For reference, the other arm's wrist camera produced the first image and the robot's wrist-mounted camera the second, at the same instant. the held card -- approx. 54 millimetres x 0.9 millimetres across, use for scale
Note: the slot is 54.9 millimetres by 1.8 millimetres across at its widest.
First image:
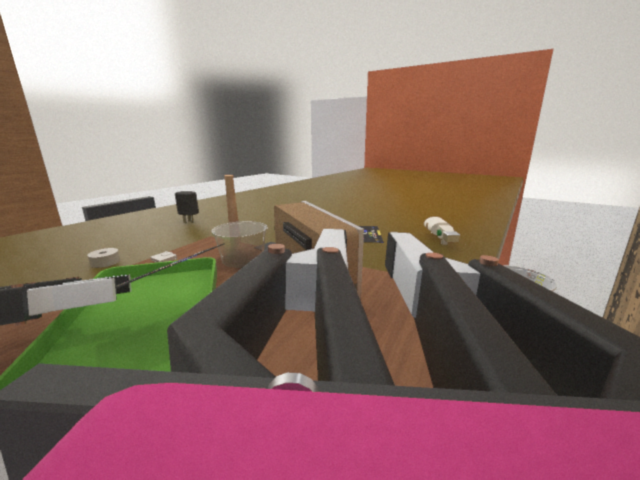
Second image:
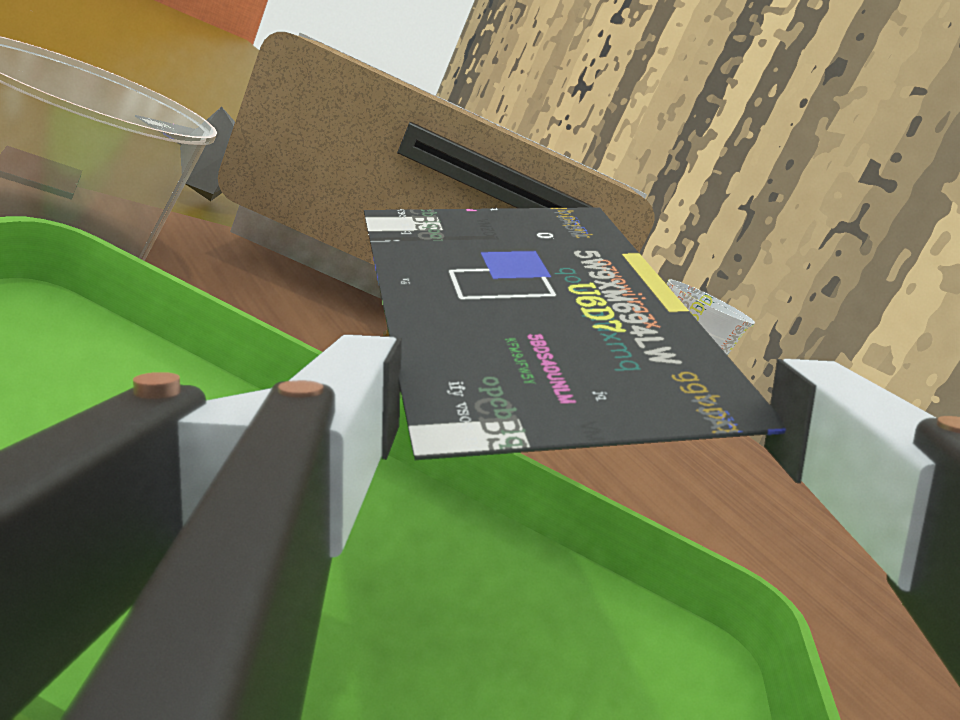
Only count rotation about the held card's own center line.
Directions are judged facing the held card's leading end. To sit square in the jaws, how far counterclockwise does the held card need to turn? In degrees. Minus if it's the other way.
-1.6

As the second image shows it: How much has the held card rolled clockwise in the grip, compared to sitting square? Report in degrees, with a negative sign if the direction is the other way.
1.6

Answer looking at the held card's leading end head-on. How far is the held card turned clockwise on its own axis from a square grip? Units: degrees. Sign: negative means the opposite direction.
-1.6
